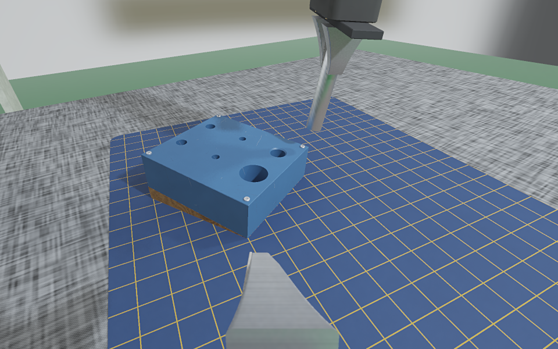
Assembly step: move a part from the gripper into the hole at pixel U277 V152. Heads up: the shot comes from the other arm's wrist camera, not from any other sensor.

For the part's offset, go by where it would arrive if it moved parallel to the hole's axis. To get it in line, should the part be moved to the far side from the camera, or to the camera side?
To the camera side, 12.9 mm.

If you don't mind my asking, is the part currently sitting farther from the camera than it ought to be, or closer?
farther

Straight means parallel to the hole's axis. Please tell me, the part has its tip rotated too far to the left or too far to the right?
Too far to the left.

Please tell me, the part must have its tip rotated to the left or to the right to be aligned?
To the right.

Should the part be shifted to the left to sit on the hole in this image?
Yes

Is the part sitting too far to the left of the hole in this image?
No

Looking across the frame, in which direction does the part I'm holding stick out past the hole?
To the right.
